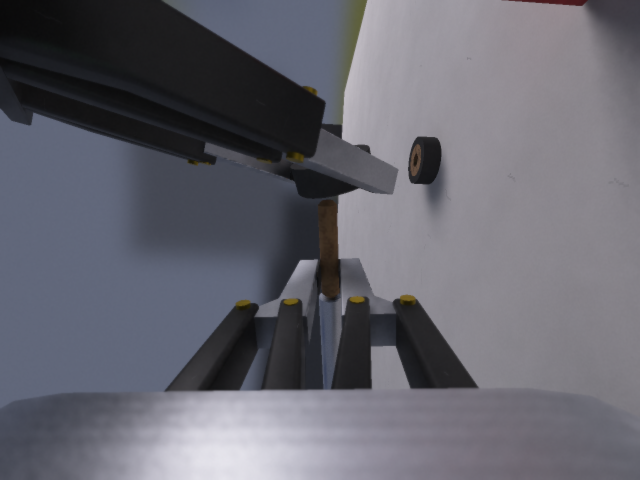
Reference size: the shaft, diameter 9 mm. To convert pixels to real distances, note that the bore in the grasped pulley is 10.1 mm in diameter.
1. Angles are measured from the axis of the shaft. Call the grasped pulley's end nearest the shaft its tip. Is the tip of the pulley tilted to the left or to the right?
The tip is tilted to the right.
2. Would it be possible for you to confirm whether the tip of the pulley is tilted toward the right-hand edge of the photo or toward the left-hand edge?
It is tilted toward the right-hand edge.
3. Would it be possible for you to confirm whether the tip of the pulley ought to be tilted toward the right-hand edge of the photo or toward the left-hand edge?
It ought to be tilted toward the left-hand edge.
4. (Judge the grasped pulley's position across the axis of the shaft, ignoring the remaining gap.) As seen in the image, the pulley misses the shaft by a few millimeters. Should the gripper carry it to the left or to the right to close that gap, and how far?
To the left, 4.2 mm
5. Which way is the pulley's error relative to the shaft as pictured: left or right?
Right
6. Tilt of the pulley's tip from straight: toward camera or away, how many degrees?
Away, 8°
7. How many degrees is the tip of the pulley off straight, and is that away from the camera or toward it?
8°, away from the camera
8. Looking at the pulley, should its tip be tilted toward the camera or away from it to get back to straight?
toward
